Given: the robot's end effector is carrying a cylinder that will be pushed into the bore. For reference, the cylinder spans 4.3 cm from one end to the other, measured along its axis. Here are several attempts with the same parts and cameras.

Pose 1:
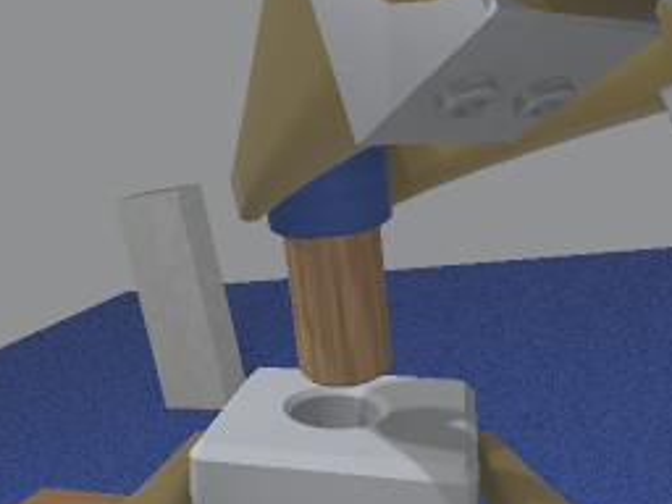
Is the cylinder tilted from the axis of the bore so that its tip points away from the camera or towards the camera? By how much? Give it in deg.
away, 5°
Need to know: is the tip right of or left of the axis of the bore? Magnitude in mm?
right, 1.8 mm
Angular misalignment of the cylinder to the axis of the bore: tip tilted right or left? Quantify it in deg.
right, 6°
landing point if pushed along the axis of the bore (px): (346, 414)

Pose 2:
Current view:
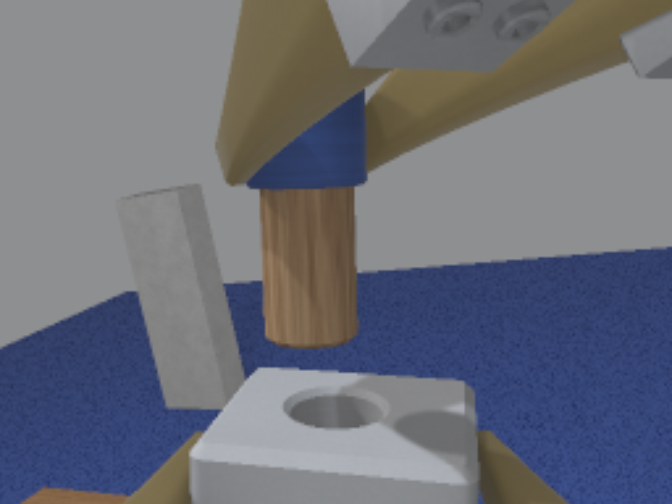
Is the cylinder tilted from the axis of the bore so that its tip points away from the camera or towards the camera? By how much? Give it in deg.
towards, 3°
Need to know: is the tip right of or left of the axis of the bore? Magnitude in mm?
left, 4.3 mm
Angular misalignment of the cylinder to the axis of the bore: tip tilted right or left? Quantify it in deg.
right, 2°
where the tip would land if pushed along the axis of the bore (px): (311, 413)

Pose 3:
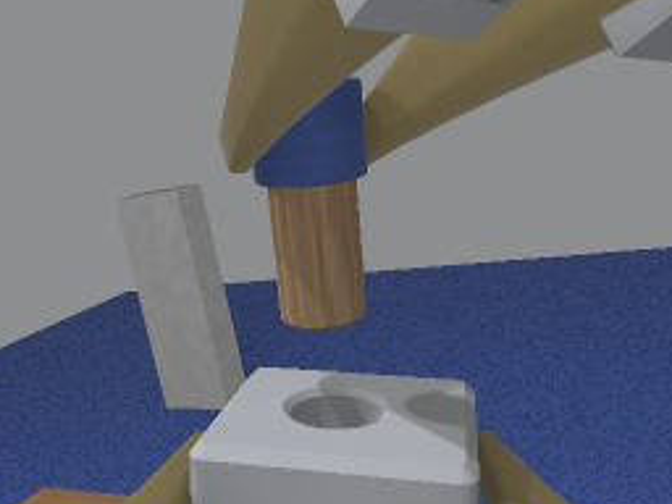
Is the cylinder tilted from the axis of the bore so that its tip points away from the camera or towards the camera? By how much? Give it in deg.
away, 4°
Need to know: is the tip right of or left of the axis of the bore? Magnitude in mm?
left, 2.2 mm
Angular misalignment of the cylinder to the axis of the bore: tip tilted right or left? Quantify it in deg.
right, 5°
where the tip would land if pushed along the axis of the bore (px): (324, 391)

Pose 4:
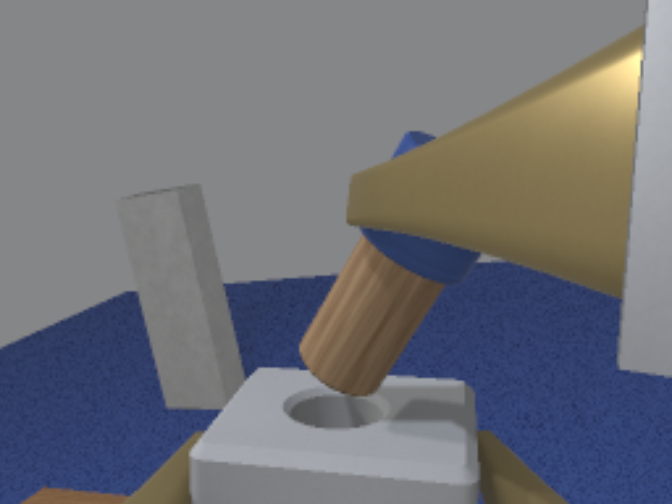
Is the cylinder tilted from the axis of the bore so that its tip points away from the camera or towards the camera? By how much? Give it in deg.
away, 13°
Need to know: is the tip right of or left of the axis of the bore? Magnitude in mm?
right, 0.1 mm
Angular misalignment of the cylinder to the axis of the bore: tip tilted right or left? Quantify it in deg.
left, 27°
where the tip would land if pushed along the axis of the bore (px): (337, 406)

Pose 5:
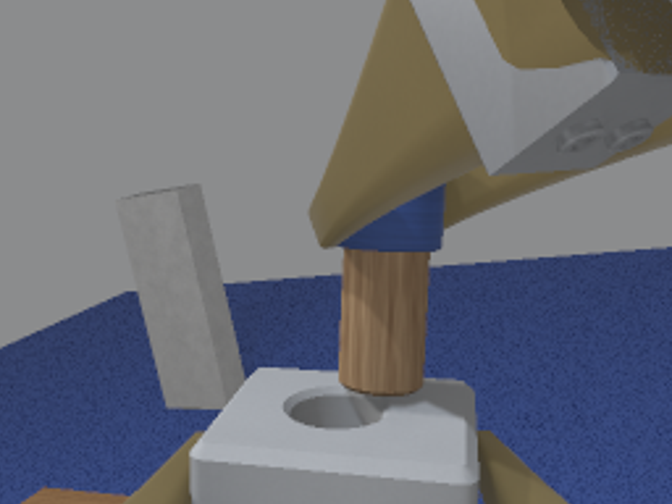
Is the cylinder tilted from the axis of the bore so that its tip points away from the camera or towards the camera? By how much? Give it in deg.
towards, 6°
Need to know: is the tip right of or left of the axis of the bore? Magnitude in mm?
right, 8.0 mm
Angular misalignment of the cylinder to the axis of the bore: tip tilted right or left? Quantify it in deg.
left, 2°
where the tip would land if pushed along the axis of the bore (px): (380, 392)

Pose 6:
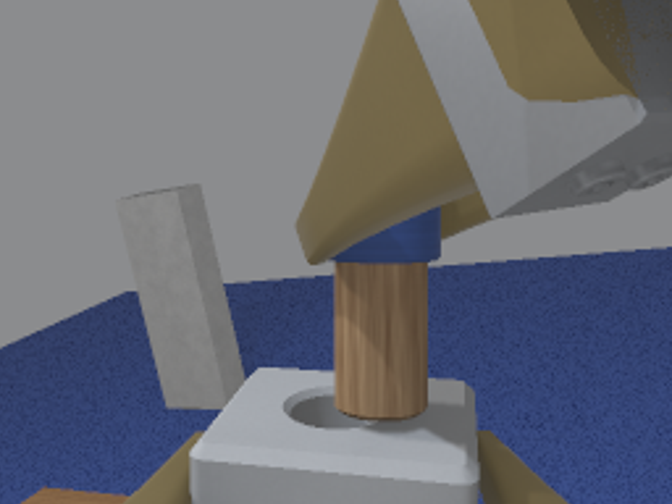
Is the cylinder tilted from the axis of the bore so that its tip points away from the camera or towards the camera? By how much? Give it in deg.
towards, 8°
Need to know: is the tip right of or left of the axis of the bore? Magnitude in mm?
right, 7.8 mm
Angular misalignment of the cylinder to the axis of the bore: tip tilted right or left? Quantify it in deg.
0°
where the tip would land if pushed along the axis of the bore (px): (380, 415)
